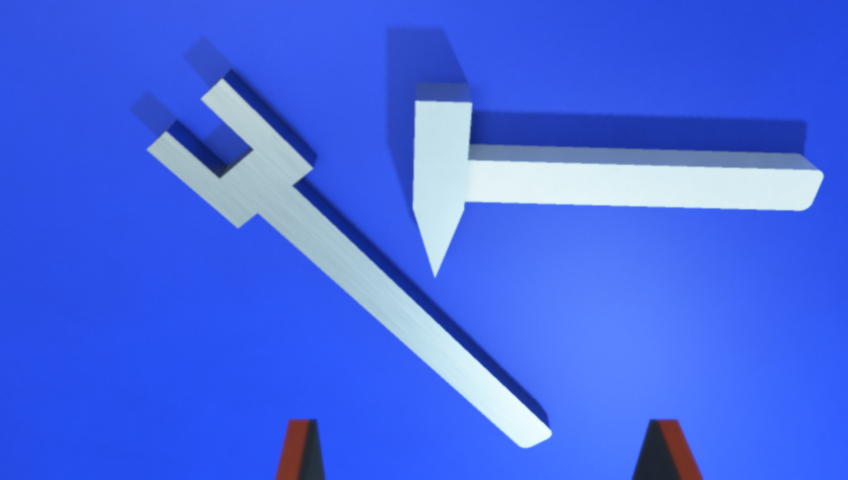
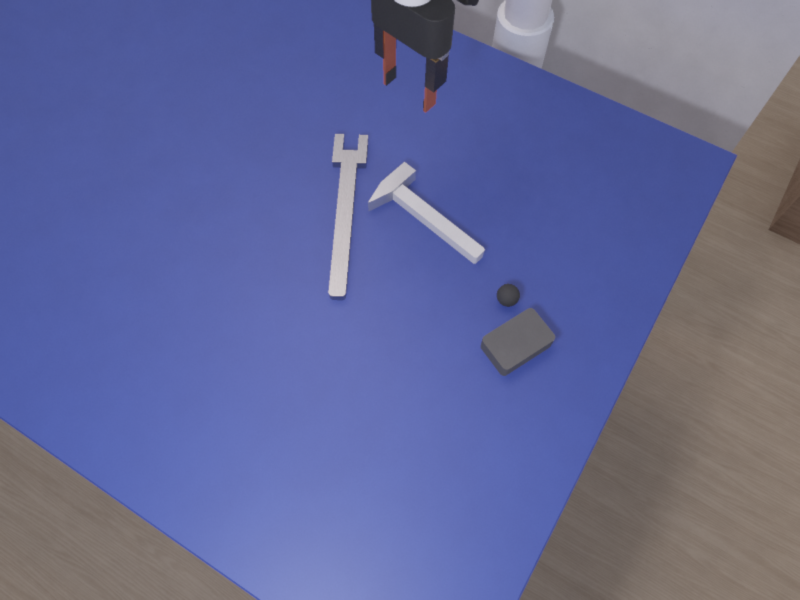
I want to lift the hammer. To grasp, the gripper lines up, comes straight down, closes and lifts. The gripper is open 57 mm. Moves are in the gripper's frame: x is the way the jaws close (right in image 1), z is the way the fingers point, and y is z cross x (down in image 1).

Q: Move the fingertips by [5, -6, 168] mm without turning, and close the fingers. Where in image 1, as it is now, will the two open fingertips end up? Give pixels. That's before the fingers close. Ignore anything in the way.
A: [390, 92] and [531, 92]

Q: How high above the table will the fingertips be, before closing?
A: 5 mm

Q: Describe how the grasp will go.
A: It's held firmly, and lifts cleanly.
